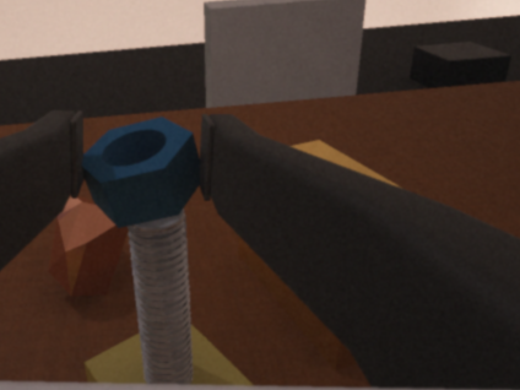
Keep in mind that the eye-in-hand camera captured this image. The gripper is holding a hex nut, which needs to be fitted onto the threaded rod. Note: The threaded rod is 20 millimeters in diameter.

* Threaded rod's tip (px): (155, 212)
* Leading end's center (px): (148, 191)
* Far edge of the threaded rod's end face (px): (154, 198)
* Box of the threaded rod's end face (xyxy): [129, 198, 183, 227]
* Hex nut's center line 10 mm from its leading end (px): (140, 165)
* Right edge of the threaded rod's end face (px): (183, 210)
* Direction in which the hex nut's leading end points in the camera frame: [0.27, 0.83, 0.49]
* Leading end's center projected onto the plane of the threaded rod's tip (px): (150, 214)
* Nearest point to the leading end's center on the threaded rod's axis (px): (154, 189)
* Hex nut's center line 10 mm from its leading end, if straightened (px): (146, 163)

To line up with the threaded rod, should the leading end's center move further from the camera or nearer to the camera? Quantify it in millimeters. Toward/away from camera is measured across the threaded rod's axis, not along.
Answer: 1.1 mm further

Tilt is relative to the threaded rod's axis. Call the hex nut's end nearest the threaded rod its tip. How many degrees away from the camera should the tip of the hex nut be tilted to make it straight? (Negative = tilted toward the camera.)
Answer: -5°
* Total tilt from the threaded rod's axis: 12°
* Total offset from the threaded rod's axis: 2.1 mm
